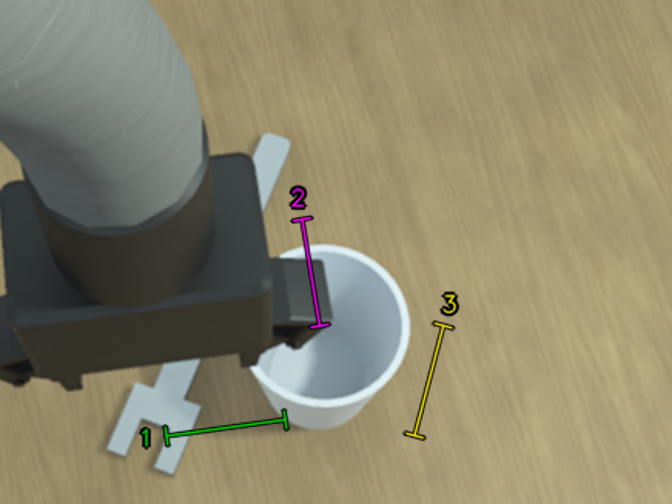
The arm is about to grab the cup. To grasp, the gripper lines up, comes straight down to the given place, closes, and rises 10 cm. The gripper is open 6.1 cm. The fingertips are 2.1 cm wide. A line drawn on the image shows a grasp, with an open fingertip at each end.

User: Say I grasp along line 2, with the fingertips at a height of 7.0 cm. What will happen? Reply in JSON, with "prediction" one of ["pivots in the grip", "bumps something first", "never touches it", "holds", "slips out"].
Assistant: {"prediction": "holds"}
